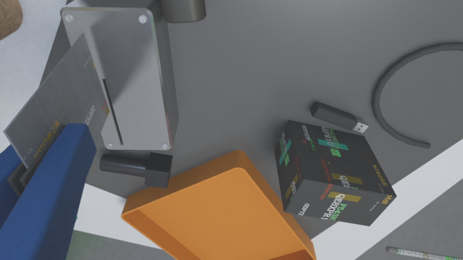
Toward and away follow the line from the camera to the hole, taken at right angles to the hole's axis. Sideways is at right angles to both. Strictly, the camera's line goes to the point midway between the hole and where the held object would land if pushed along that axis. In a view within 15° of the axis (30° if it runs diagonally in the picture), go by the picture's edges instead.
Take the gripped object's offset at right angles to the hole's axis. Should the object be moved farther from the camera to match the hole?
Yes
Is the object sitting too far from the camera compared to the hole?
No
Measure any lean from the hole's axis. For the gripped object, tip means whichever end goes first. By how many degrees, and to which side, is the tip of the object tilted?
5° to the left
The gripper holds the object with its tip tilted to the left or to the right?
The tip is tilted to the left.
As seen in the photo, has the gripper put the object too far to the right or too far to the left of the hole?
It has put it too far to the left.
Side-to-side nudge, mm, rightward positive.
20.8 mm
